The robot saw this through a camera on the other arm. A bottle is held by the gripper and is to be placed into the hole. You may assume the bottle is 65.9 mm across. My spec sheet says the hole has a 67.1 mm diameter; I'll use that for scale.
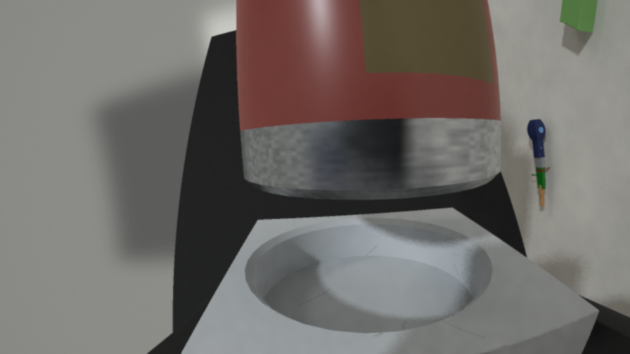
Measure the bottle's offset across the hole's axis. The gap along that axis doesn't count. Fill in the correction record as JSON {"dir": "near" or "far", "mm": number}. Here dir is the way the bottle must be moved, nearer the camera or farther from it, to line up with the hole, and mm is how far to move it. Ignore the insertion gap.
{"dir": "far", "mm": 2.0}

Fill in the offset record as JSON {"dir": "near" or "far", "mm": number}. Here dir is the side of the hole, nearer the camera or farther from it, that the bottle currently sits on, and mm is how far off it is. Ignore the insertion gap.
{"dir": "near", "mm": 2.0}

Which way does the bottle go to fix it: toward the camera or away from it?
Away from the camera, 2.0 mm.

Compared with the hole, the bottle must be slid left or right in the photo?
Left

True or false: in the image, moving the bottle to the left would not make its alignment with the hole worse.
True

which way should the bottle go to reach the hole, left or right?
left
